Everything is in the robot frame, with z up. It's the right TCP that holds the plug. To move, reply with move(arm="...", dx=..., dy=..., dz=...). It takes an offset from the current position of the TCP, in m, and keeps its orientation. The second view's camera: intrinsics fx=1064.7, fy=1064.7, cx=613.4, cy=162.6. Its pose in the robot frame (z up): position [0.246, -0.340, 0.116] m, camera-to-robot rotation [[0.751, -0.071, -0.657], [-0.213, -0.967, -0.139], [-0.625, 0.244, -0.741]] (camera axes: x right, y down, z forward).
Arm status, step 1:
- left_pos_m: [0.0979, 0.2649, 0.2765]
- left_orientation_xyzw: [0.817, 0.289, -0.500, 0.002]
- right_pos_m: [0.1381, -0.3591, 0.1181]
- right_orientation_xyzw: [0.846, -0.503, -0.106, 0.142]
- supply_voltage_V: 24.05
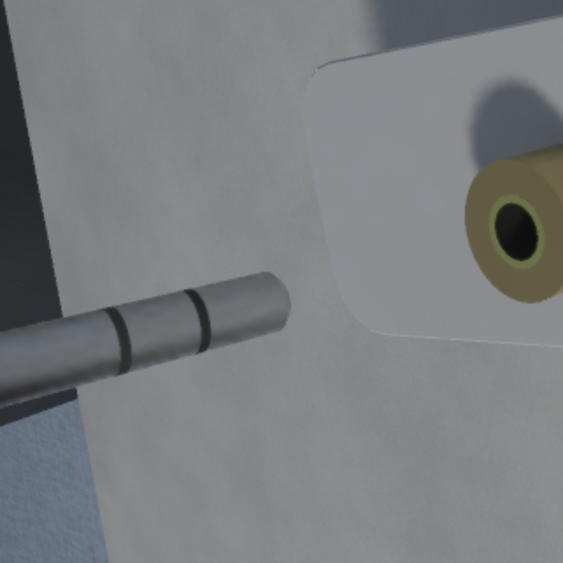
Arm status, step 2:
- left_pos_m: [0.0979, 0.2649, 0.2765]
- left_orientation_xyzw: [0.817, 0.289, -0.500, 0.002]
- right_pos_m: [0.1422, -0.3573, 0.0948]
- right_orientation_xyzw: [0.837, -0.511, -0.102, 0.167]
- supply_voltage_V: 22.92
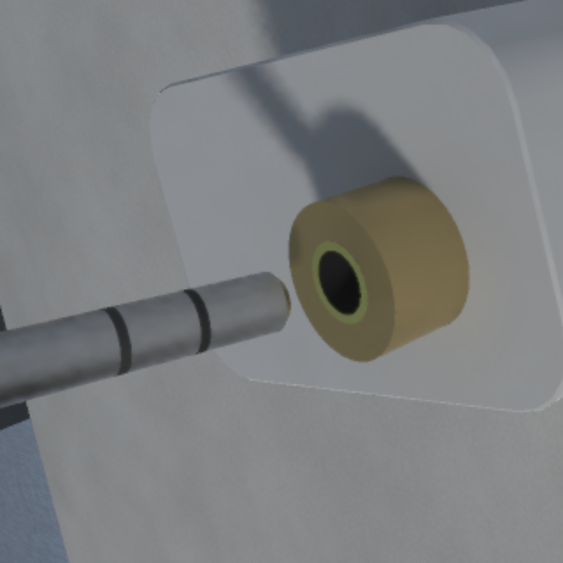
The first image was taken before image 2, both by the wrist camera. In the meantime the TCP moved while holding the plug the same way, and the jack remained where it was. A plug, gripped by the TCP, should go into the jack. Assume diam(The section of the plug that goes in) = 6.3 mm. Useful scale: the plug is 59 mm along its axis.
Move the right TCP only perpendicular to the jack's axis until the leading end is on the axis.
move(arm="right", dx=0.0039, dy=0.0002, dz=0.0000)

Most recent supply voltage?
22.92 V
